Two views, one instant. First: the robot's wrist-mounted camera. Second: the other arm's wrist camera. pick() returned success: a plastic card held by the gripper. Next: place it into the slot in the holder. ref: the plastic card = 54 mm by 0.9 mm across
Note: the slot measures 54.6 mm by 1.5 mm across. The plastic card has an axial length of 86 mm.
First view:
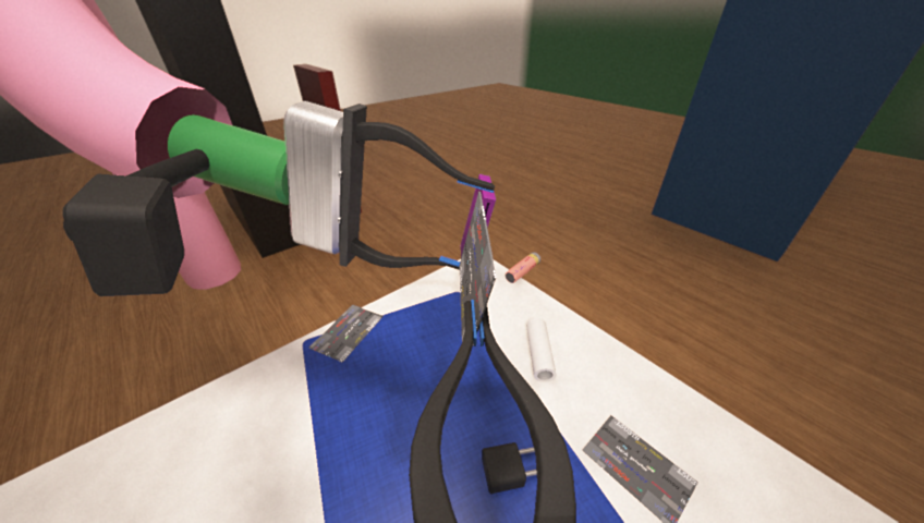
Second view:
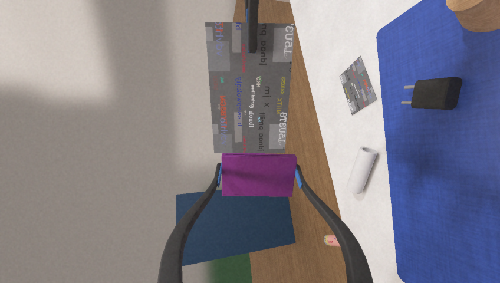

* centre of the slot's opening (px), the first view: (477, 239)
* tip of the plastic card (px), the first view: (469, 230)
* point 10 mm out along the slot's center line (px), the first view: (478, 248)
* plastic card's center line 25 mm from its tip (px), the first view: (471, 251)
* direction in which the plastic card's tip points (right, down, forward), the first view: [-0.04, -0.55, 0.83]
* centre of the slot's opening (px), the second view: (259, 155)
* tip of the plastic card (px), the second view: (249, 153)
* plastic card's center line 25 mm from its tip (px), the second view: (249, 121)
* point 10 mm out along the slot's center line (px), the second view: (260, 143)
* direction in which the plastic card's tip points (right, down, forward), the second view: [-0.01, 0.93, 0.35]
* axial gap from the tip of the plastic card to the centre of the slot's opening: 5.1 mm
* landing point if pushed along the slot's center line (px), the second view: (249, 159)
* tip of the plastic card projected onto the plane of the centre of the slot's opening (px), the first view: (468, 226)
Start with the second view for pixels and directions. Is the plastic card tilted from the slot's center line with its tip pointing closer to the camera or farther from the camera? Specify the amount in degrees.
1° farther
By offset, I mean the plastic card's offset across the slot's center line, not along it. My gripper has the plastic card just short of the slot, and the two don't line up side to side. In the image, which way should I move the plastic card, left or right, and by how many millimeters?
Right, 7.8 mm
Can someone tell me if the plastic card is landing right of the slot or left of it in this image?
It's landing left of it.
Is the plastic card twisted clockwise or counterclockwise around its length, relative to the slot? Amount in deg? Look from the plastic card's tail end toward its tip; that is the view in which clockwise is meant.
0°
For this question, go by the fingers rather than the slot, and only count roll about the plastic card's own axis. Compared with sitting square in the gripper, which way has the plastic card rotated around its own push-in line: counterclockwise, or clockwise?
It has rotated clockwise, by 11 degrees.
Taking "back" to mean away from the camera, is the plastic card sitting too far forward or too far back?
too far forward
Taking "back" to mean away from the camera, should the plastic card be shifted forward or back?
back
